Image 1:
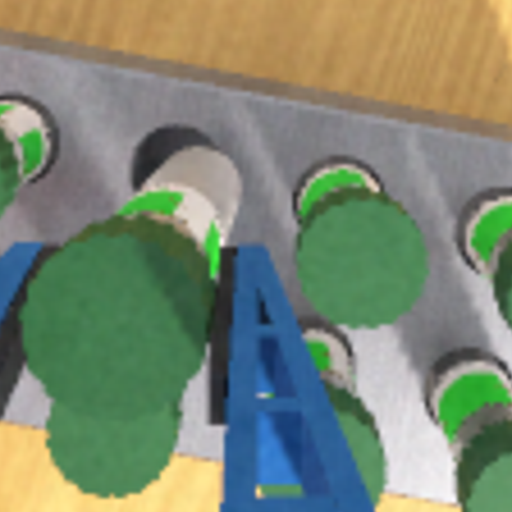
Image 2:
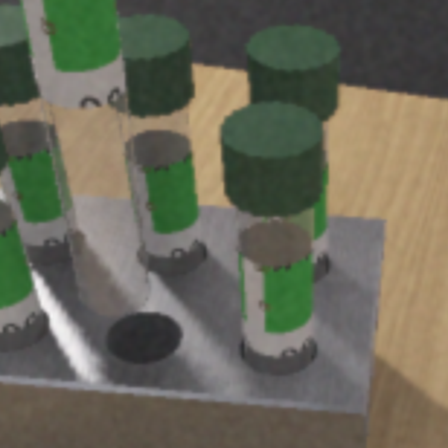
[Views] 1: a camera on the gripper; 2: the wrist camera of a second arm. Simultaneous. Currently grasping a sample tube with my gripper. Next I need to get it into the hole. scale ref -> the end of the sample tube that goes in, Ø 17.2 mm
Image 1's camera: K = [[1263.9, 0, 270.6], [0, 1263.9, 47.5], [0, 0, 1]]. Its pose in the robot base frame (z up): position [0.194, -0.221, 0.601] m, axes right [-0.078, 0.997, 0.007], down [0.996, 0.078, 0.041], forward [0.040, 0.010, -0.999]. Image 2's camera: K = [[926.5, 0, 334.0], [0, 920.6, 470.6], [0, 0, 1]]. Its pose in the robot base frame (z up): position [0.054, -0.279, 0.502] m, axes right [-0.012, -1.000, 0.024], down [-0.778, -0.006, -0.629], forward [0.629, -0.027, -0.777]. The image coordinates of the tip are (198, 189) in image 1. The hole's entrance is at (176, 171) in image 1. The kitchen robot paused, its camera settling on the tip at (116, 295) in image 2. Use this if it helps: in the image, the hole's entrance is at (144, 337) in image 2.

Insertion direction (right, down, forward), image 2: [-0.02, 0.63, 0.78]
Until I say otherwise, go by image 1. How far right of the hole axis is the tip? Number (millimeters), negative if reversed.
5
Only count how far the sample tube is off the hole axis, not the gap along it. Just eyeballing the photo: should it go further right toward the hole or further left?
It should go further left.
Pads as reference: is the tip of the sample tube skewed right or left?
Right
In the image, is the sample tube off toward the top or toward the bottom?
Bottom
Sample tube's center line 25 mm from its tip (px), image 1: (187, 208)
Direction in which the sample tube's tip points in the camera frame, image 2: [-0.06, 0.62, 0.78]
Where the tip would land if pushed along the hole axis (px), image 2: (123, 333)
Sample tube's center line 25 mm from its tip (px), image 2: (102, 211)
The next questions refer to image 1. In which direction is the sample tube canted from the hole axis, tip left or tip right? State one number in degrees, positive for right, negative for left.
2
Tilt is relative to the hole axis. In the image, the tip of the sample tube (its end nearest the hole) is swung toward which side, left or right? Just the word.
right
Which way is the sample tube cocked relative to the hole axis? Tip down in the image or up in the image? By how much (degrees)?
1° down
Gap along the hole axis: 13 mm
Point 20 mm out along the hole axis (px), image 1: (169, 185)
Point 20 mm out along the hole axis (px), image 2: (133, 276)
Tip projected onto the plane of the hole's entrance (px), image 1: (201, 180)
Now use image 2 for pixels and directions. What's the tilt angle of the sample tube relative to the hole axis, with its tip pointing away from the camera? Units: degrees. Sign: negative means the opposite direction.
1
